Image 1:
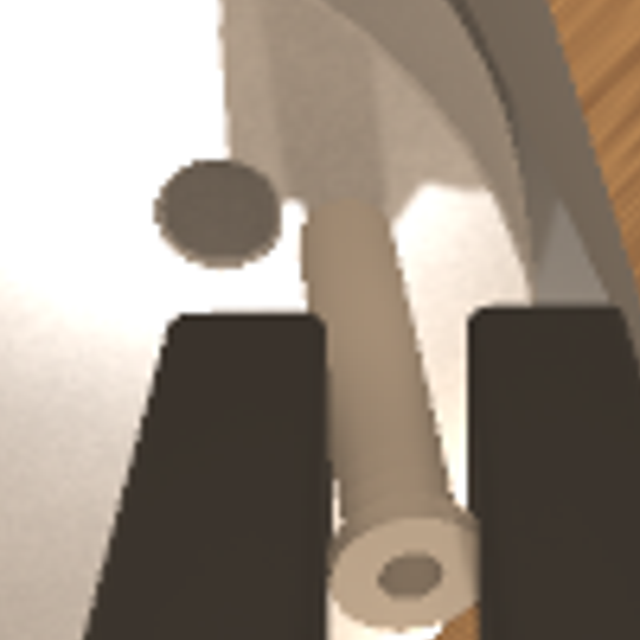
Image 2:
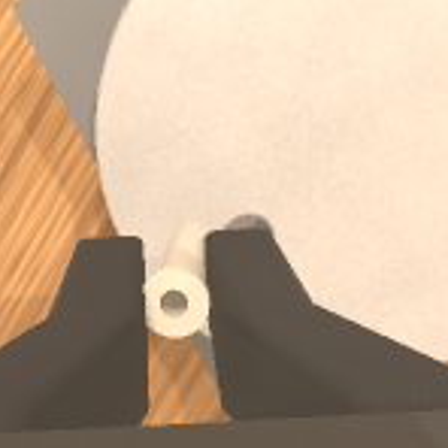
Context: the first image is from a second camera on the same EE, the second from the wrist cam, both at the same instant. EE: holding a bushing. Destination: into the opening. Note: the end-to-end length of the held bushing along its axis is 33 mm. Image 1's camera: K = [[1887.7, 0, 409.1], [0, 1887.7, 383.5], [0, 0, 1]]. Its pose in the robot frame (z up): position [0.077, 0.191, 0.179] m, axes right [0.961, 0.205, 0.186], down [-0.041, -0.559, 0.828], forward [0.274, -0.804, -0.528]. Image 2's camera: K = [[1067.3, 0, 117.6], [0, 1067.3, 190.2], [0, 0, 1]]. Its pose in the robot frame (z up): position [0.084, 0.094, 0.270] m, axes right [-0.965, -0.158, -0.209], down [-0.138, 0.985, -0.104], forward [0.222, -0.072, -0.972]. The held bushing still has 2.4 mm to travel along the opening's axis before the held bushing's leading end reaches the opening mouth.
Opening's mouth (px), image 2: (248, 240)
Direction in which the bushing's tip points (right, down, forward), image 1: [-0.14, -0.64, 0.76]
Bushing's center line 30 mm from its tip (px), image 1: (402, 535)
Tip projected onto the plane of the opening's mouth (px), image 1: (345, 222)
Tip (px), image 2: (194, 243)
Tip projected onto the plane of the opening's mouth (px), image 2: (193, 238)
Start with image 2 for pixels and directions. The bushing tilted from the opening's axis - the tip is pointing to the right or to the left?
Right
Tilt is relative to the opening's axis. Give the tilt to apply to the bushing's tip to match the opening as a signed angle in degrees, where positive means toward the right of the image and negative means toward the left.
-6°
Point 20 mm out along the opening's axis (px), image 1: (201, 378)
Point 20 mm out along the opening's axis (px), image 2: (260, 281)
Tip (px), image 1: (345, 239)
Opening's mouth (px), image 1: (219, 215)
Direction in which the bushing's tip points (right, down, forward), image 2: [0.15, -0.19, 0.97]
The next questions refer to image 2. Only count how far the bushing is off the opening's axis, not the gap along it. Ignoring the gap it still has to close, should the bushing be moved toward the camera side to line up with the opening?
No
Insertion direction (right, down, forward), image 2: [0.03, -0.25, 0.97]
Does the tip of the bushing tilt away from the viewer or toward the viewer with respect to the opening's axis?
Away
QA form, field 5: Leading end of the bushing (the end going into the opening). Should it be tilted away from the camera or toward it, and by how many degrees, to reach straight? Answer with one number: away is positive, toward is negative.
-5°
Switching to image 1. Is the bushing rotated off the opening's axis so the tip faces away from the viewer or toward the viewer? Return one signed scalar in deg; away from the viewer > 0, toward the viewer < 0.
-3
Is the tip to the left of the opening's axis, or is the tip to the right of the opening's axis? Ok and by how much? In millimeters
Right, 9.0 mm
